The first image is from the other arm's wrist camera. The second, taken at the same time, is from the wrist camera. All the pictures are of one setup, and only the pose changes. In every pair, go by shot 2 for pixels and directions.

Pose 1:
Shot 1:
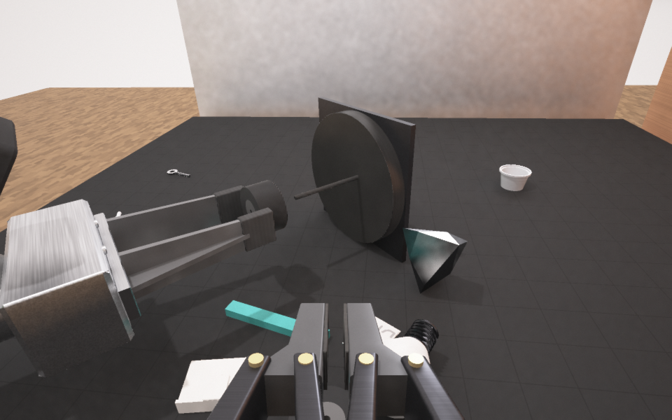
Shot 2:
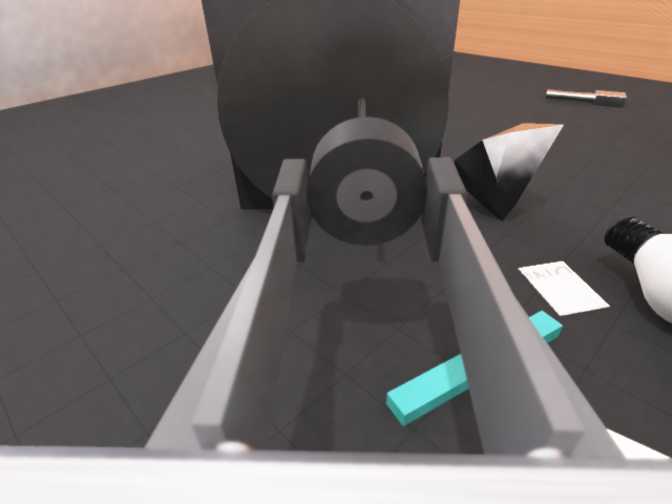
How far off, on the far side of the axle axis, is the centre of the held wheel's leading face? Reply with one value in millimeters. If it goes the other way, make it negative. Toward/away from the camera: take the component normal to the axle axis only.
0.0
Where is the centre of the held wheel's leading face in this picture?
(365, 169)
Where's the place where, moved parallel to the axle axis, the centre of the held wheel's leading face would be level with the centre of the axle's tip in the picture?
(364, 150)
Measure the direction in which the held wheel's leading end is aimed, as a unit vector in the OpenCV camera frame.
[0.04, -0.59, 0.80]

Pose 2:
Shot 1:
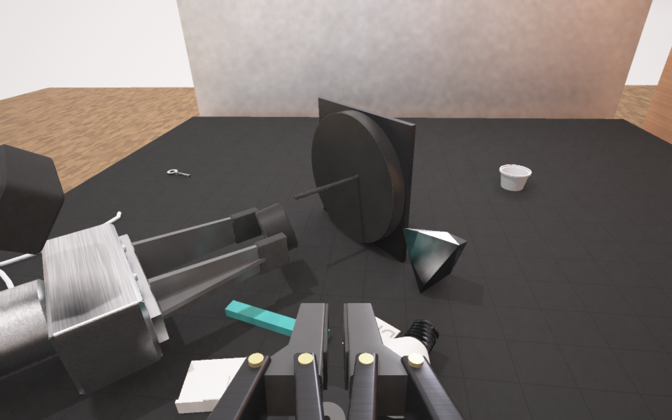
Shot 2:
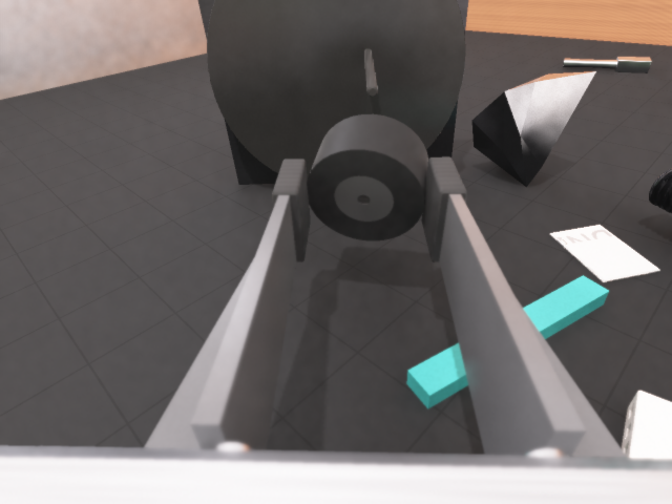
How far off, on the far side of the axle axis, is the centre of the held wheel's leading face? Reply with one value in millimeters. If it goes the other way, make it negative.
+20.5
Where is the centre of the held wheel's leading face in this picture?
(373, 162)
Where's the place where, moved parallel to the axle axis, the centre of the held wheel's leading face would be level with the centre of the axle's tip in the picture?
(372, 153)
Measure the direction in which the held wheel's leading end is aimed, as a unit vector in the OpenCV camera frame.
[0.21, -0.74, 0.64]

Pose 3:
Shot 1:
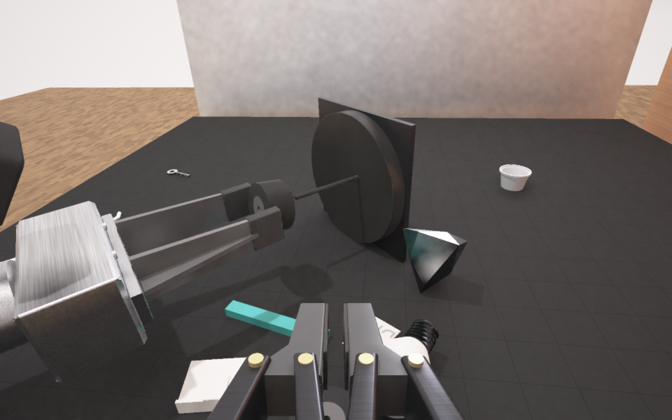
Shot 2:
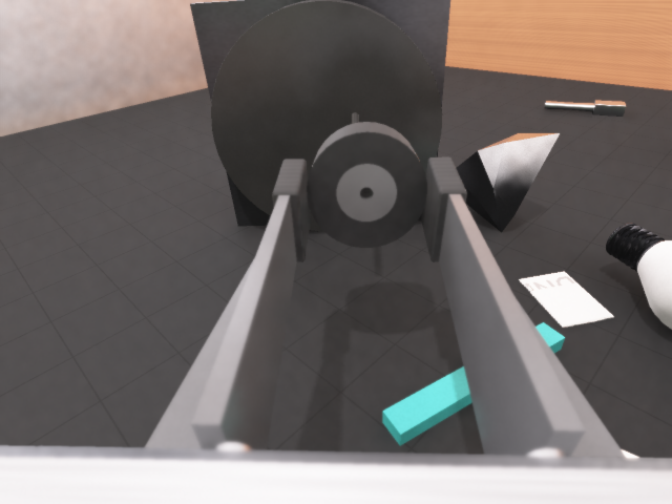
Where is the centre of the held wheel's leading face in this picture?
(365, 176)
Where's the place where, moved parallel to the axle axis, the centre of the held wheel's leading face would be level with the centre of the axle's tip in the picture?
(364, 163)
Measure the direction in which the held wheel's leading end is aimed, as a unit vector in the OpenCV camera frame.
[0.05, -0.44, 0.90]

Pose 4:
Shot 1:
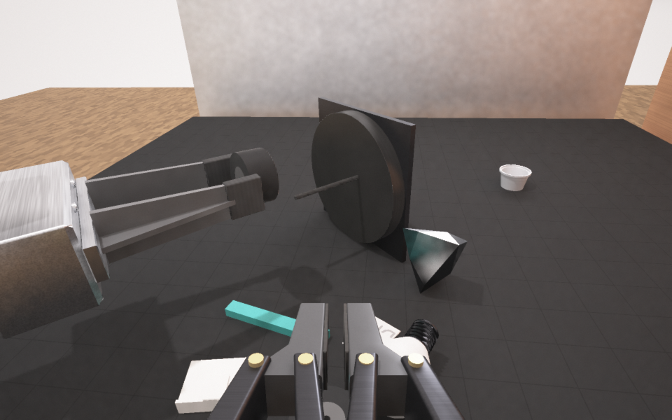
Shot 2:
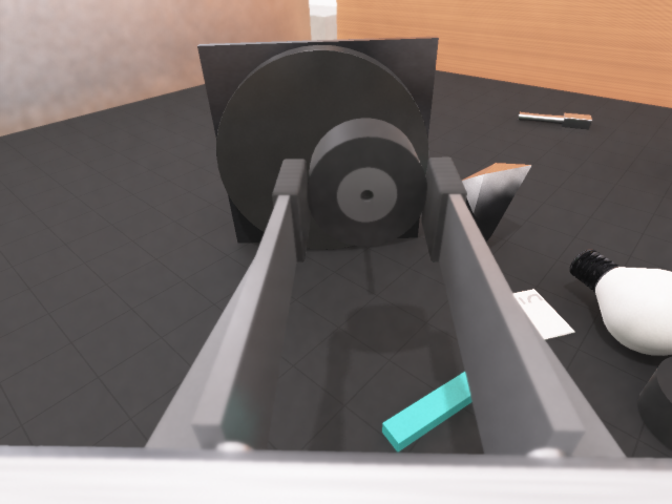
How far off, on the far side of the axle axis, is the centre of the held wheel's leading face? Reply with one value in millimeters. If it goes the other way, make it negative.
-24.9
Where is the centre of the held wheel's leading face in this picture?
(363, 171)
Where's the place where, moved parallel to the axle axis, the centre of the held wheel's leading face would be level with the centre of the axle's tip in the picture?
(359, 147)
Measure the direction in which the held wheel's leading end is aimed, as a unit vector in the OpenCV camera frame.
[0.00, -0.56, 0.83]

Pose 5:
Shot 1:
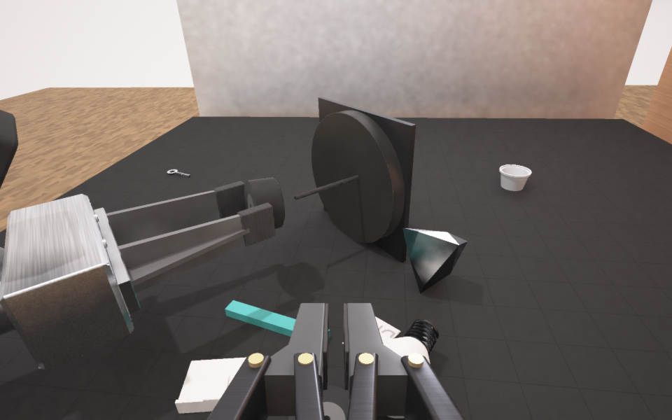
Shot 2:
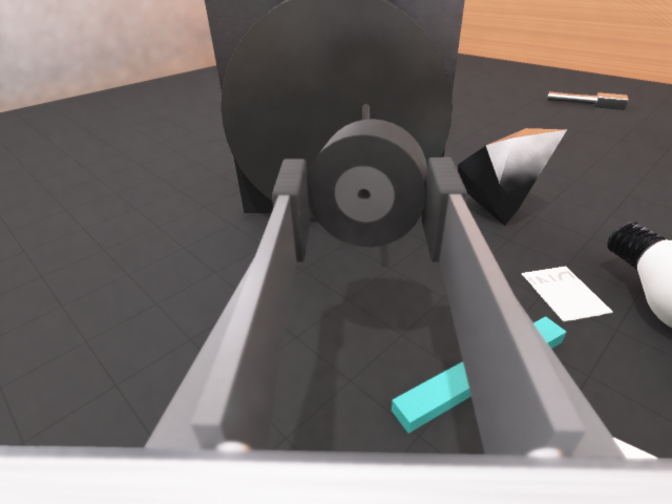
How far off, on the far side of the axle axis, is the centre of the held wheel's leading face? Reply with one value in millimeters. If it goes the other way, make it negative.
-1.2
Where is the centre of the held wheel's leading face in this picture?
(372, 173)
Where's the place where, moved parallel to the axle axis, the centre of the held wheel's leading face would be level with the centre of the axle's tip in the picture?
(371, 155)
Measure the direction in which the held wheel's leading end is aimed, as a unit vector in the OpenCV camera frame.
[0.21, -0.51, 0.83]
